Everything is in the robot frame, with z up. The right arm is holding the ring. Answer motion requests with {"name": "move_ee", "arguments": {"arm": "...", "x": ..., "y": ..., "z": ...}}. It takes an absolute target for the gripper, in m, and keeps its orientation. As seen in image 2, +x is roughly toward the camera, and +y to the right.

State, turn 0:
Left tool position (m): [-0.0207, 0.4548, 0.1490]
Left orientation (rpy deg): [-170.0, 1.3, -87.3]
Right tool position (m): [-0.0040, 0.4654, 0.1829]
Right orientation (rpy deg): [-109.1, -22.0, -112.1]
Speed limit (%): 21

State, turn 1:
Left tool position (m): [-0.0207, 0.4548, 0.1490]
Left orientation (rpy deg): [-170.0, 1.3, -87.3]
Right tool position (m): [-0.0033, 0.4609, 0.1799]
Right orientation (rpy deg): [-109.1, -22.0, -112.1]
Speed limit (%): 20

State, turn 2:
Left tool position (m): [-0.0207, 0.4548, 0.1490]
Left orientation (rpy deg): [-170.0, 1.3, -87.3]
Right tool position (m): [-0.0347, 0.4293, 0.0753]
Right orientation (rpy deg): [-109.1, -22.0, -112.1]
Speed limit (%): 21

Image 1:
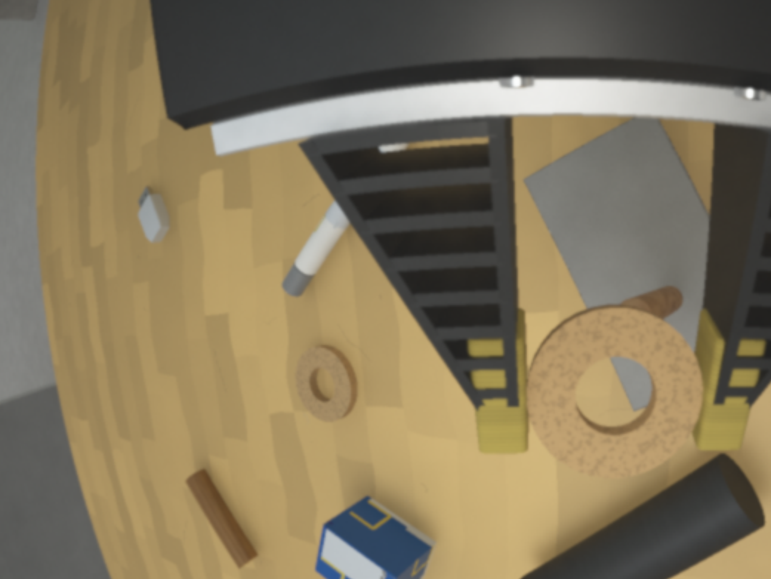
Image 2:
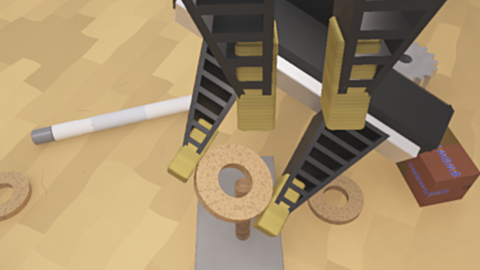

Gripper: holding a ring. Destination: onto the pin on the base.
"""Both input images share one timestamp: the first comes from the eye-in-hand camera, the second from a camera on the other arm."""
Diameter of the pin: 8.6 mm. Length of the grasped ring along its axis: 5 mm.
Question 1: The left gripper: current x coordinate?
-0.0207
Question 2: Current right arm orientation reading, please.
[-109.1, -22.0, -112.1]
